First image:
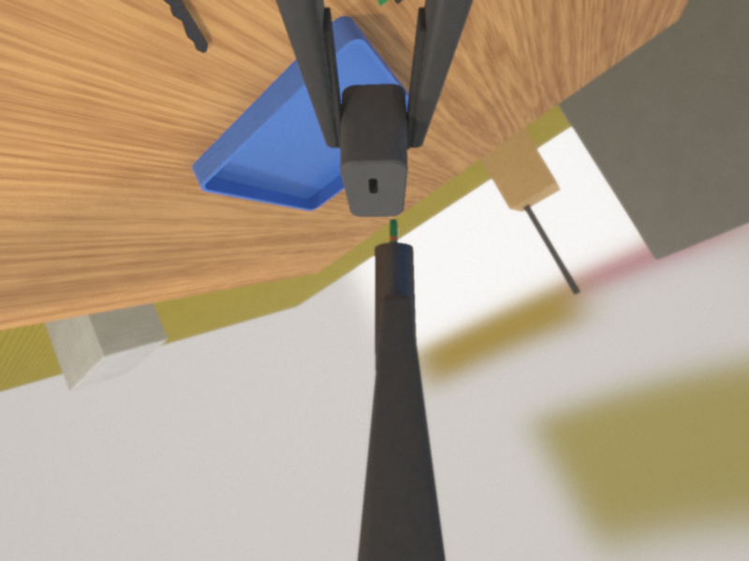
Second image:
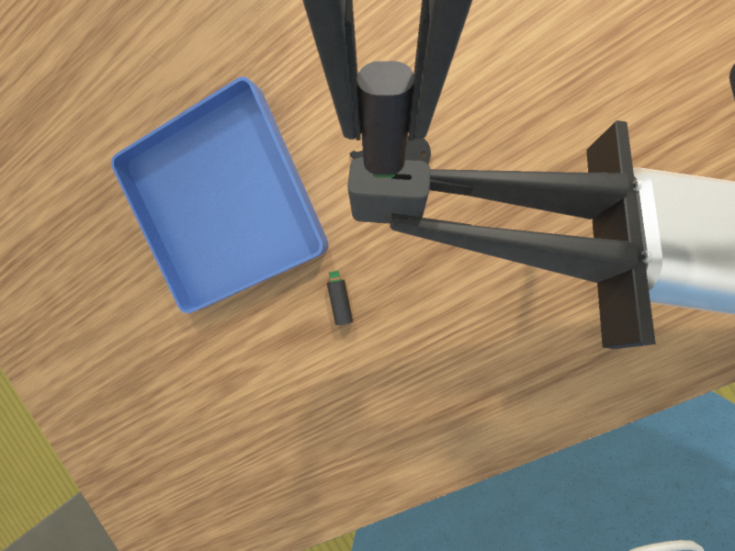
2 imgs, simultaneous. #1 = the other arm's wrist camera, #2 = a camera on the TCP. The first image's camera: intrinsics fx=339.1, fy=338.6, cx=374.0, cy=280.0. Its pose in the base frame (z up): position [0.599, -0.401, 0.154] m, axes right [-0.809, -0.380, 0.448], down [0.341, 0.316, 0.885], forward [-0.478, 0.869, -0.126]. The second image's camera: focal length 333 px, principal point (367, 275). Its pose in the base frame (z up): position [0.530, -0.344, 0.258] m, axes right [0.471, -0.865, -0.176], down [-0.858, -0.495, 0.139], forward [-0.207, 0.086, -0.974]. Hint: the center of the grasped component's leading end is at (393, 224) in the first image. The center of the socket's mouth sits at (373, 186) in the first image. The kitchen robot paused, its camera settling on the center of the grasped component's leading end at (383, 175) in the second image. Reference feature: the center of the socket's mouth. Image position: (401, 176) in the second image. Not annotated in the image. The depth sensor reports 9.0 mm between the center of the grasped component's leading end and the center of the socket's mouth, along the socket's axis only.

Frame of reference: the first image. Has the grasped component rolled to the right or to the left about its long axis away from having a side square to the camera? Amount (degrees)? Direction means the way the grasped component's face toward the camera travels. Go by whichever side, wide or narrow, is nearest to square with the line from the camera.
2° left
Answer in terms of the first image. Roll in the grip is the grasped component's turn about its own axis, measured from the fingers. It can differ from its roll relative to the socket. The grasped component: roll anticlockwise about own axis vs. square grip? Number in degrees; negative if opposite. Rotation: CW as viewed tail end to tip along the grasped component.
0
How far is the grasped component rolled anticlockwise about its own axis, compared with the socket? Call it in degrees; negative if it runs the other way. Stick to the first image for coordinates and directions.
4
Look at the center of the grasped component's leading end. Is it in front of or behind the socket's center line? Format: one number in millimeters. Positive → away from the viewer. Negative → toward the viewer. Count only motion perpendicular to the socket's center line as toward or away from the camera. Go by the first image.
6.7
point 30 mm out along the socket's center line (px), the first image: (373, 288)
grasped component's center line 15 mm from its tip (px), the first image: (394, 272)
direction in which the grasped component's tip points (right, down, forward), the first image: [0.00, -0.97, 0.24]
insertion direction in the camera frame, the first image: [0.00, -0.97, 0.24]
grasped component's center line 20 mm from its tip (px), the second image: (384, 138)
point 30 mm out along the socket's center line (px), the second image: (406, 122)
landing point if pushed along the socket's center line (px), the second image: (383, 188)
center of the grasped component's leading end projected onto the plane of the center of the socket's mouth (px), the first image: (393, 197)
